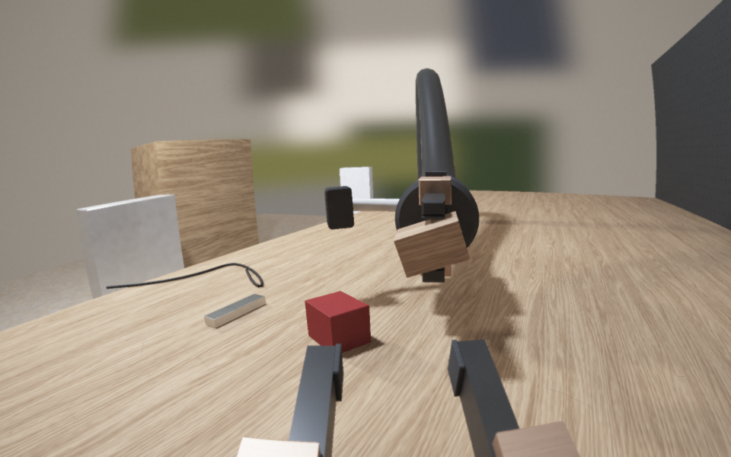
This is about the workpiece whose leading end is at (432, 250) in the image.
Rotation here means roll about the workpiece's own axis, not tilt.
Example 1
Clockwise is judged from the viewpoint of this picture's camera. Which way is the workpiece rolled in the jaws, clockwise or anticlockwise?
Anticlockwise
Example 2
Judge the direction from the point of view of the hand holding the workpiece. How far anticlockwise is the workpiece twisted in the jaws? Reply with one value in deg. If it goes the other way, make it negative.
-17
